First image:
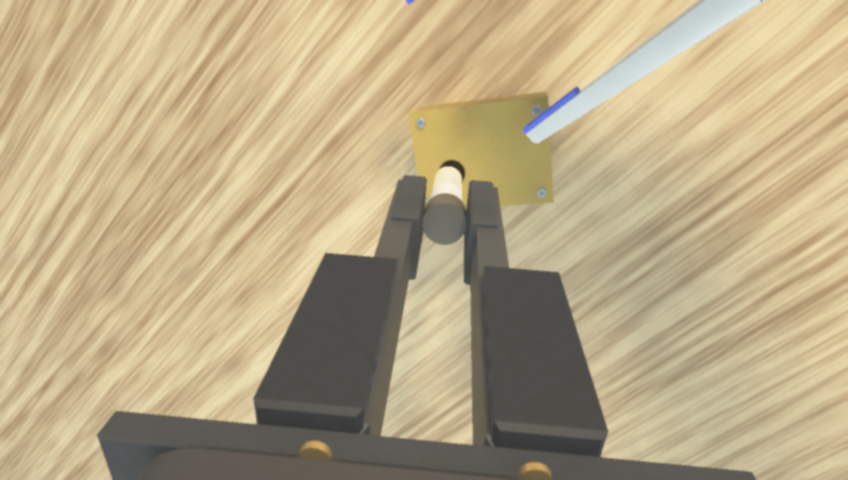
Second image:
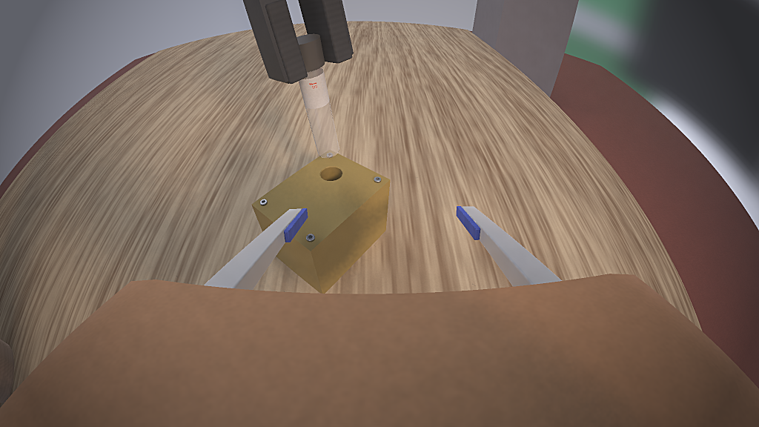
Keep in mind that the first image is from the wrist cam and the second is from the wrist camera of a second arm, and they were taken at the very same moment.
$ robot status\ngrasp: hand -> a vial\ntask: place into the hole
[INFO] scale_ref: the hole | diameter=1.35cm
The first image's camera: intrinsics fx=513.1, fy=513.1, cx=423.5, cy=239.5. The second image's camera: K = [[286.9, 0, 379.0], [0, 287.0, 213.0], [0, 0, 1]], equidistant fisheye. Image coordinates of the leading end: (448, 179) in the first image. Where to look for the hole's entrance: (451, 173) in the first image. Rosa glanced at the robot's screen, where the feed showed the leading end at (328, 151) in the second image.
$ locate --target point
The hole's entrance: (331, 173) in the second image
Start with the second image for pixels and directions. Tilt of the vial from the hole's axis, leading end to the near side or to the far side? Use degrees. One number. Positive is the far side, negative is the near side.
3

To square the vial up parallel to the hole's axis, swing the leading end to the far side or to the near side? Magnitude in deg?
3 degrees to the near side

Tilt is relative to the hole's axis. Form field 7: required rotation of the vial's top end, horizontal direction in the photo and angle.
Right, 7°

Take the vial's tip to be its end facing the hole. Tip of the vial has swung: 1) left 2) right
2

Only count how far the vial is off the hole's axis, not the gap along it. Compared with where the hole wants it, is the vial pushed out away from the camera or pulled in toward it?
Pulled in
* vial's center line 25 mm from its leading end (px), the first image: (446, 193)
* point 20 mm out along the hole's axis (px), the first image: (445, 181)
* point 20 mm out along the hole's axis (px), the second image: (328, 146)
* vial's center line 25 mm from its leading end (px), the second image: (320, 115)
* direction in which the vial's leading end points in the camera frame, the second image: [0.07, 0.61, 0.79]
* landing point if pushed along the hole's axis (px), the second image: (331, 174)
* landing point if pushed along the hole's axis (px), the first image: (453, 172)

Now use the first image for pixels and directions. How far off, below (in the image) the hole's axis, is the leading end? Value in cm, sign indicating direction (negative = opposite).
0.0
